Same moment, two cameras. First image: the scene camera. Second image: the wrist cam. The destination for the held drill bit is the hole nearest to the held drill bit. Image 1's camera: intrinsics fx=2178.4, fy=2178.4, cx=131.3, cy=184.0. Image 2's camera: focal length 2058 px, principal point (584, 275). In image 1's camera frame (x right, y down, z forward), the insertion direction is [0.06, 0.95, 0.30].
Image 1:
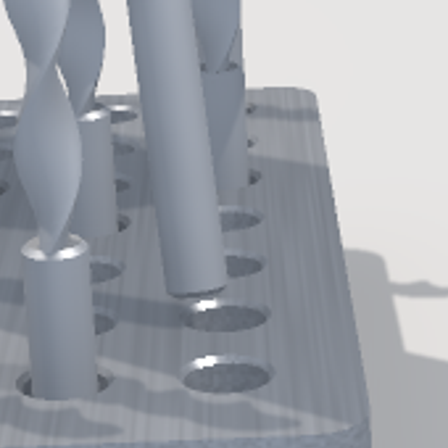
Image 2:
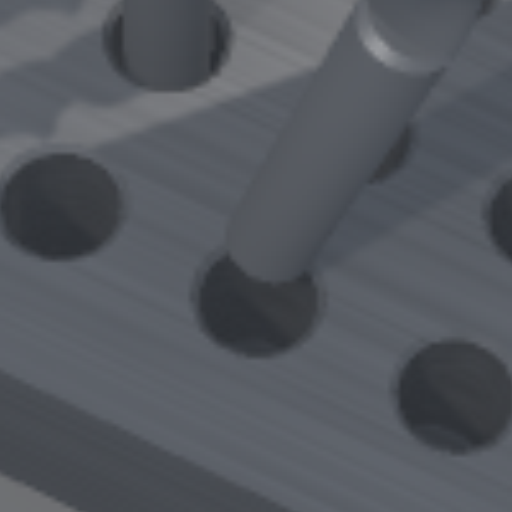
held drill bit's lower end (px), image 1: (198, 293)
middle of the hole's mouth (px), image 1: (225, 315)
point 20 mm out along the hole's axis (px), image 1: (217, 152)
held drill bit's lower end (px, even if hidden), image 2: (268, 244)
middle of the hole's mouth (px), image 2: (259, 296)
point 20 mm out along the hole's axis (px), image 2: (269, 182)
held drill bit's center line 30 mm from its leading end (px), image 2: (382, 65)
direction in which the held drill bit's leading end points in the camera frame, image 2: [-0.39, 0.39, 0.83]
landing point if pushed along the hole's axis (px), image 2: (266, 261)
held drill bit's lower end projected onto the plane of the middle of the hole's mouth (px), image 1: (199, 318)

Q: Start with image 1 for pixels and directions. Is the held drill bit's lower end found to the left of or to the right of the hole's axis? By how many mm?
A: left, 3 mm

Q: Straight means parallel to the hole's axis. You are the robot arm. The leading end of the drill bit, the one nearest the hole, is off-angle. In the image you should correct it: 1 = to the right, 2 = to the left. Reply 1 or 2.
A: 2

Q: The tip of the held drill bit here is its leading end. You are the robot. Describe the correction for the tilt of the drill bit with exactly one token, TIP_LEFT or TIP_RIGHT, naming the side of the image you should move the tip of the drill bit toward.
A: TIP_LEFT

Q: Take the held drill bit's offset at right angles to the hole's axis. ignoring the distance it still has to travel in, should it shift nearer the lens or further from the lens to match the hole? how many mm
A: further from the lens, 1 mm

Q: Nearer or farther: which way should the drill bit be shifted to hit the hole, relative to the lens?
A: Farther

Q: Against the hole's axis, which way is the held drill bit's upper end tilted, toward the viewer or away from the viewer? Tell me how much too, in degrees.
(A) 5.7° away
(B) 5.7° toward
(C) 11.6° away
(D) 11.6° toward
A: C

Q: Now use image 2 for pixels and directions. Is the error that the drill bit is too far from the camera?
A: Yes

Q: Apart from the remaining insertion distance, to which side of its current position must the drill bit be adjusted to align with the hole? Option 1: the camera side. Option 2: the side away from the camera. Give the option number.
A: 1
